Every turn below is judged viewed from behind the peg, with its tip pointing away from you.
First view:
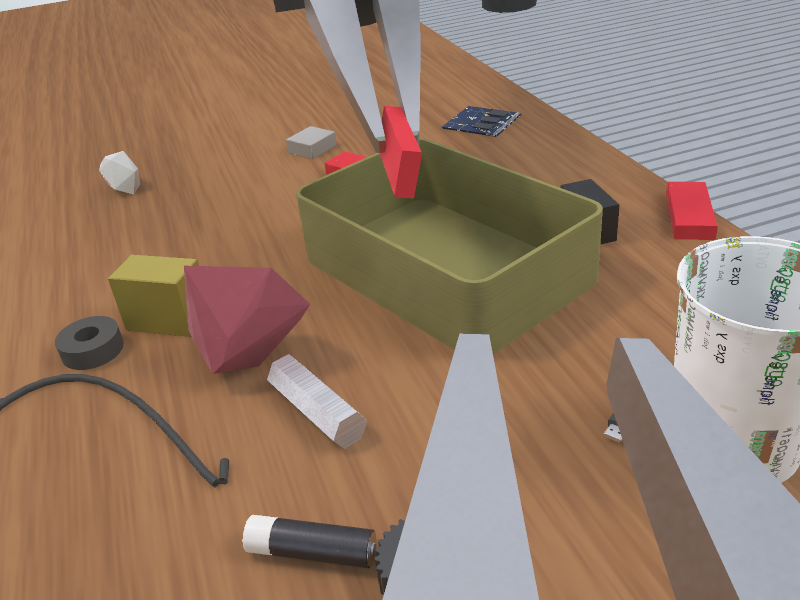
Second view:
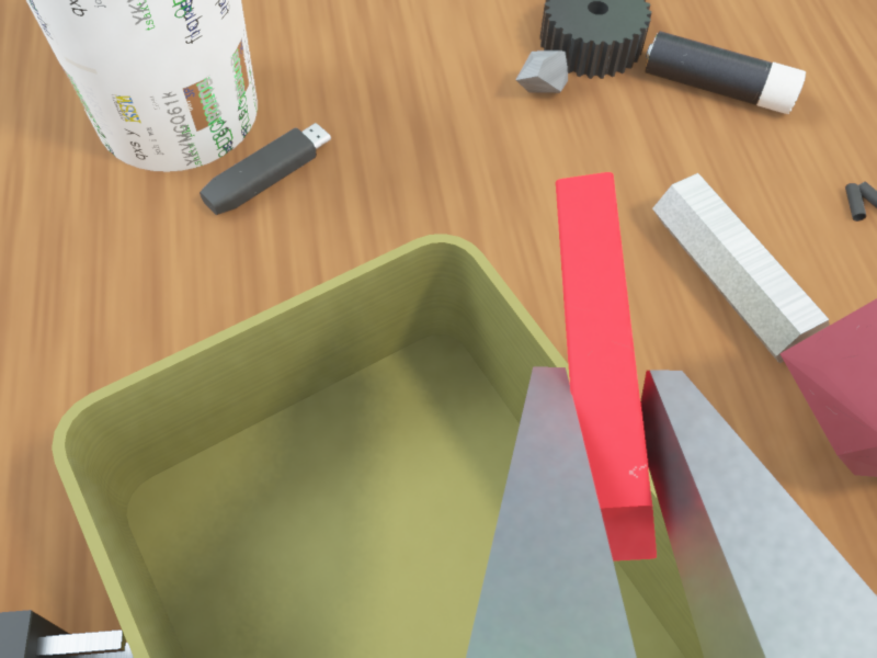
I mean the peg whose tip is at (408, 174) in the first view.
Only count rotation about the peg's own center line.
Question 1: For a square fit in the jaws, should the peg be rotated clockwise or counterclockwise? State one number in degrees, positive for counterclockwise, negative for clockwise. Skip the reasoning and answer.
-15
